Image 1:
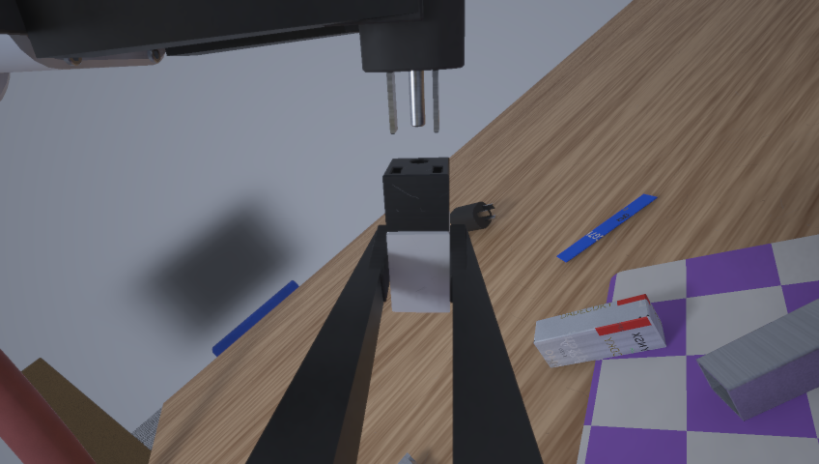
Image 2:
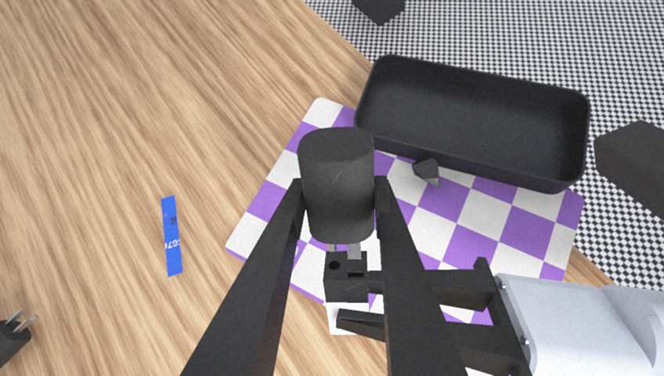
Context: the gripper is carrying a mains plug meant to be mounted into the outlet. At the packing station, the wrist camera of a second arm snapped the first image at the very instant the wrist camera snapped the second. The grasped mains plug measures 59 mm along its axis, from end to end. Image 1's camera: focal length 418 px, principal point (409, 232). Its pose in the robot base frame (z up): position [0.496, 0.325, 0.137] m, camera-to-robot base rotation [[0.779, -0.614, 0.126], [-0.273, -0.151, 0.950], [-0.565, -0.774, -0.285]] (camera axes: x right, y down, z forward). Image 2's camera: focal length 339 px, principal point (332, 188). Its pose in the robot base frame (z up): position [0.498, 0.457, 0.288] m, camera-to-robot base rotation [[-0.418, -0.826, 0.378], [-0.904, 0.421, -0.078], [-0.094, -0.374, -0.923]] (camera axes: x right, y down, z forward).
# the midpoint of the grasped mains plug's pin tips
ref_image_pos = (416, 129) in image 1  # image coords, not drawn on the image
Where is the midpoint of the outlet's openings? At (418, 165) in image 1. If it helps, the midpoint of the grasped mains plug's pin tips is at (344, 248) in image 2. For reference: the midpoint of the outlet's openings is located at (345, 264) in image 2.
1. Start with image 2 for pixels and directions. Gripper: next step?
It's lined up and straight, so push it straight in.
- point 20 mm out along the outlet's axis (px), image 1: (415, 100)
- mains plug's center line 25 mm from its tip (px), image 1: (413, 39)
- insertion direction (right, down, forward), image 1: [0.05, 0.92, 0.39]
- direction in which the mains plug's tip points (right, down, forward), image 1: [0.05, 0.92, 0.39]
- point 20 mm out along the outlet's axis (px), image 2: (343, 236)
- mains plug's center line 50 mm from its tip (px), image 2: (337, 162)
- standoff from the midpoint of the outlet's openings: 11 mm
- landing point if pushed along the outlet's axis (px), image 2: (345, 264)
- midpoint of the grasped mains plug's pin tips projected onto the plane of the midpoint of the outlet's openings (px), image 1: (418, 165)
